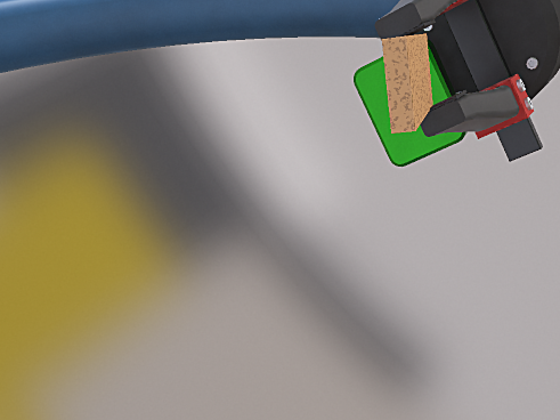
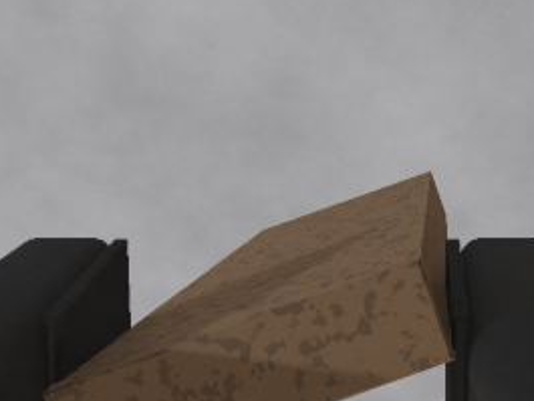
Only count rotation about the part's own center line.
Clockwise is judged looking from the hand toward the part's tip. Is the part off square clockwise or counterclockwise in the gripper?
Counterclockwise
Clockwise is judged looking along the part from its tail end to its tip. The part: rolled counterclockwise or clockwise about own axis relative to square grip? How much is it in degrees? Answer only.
Counterclockwise, 19°
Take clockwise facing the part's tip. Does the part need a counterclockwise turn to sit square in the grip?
Yes
